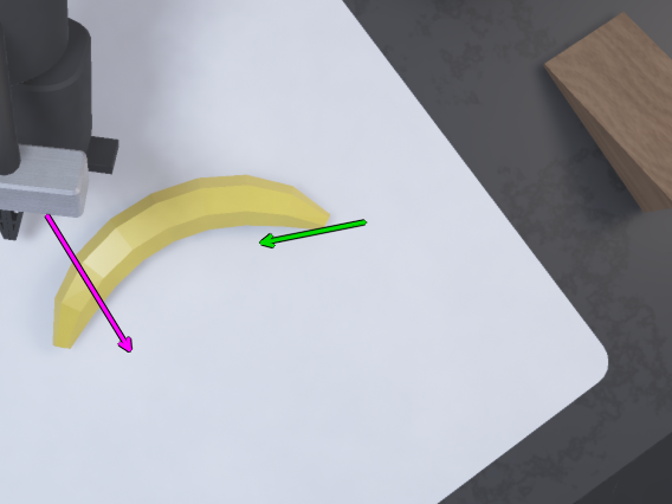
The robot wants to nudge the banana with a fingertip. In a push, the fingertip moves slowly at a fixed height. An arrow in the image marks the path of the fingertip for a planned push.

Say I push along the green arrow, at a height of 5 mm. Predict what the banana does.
It slides along with almost no turn.
